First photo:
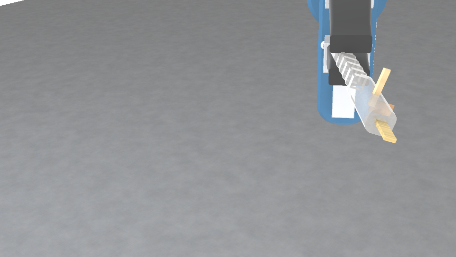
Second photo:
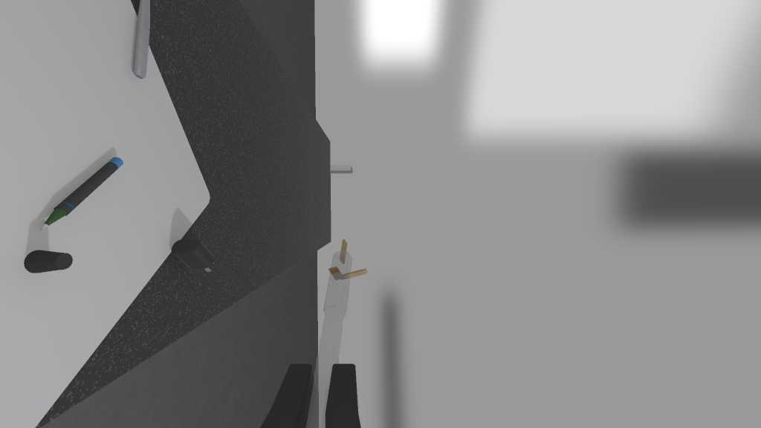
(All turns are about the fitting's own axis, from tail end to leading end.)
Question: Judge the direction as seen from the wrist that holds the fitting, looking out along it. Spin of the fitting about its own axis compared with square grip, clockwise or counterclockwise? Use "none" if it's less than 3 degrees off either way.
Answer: counterclockwise
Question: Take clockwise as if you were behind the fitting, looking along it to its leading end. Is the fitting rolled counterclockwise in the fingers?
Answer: yes
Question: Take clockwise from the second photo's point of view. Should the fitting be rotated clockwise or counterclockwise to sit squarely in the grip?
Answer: clockwise
